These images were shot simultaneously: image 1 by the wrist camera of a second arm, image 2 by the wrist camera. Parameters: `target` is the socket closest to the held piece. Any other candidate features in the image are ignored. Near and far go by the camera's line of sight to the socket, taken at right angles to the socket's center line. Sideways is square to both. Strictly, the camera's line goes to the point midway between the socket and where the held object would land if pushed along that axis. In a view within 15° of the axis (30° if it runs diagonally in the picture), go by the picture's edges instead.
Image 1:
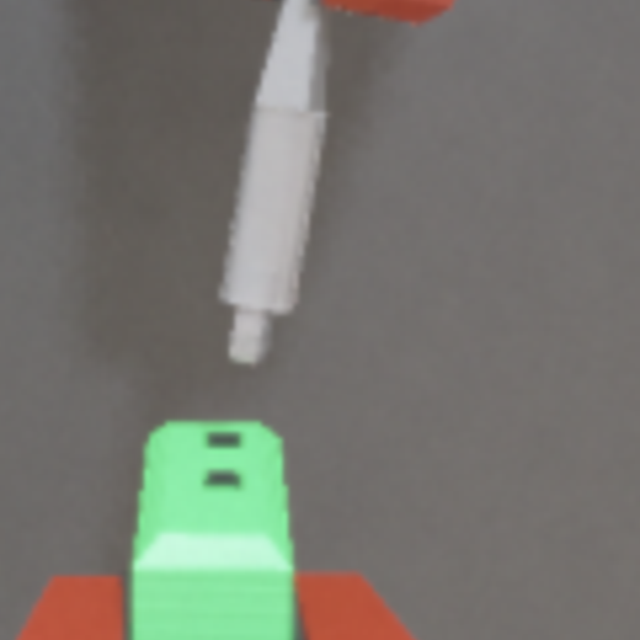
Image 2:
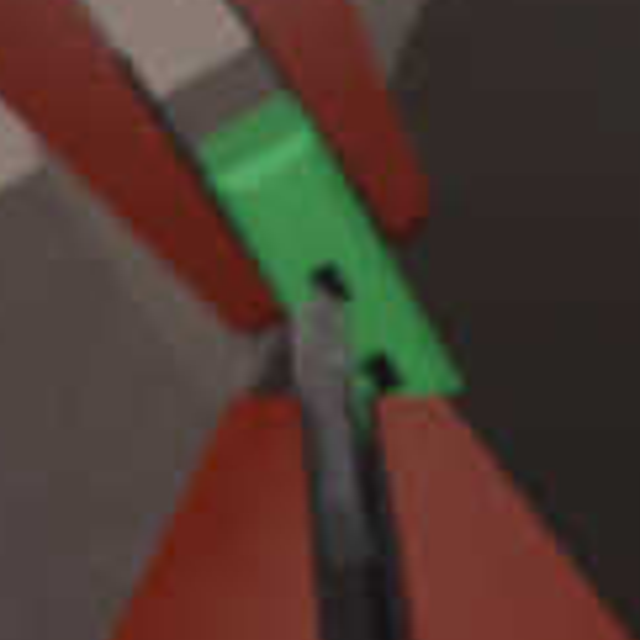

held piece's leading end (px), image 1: (247, 359)
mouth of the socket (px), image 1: (223, 479)
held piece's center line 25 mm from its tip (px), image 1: (298, 59)
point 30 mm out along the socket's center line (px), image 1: (230, 128)
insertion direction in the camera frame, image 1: [-0.01, 0.99, 0.14]
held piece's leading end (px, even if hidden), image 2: (321, 306)
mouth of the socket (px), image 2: (330, 286)
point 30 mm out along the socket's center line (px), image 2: (373, 367)
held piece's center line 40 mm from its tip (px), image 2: (341, 500)
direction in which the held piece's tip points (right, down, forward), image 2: [0.03, -0.25, 0.97]
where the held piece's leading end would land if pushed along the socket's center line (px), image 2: (308, 279)
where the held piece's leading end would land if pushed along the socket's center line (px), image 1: (244, 487)
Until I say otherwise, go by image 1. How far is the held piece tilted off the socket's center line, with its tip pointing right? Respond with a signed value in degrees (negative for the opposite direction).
-8.5
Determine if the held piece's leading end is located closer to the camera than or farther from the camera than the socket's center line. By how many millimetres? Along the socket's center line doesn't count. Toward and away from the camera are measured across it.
closer, 2 mm
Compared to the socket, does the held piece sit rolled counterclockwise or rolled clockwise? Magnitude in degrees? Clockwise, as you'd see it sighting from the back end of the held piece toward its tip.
Hard to tell from this view: probably between 43.0° clockwise and 8.0° clockwise. A closer look or another angle would help.
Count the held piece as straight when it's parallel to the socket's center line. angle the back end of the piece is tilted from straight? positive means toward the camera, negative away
-5.4°
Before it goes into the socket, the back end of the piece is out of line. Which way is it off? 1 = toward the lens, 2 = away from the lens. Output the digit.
2
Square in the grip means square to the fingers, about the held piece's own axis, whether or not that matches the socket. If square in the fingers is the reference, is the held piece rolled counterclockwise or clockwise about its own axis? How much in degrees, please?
Unclear from this view: somewhere between 6.0° clockwise and 29.0° counterclockwise. A closer look or another angle would help.
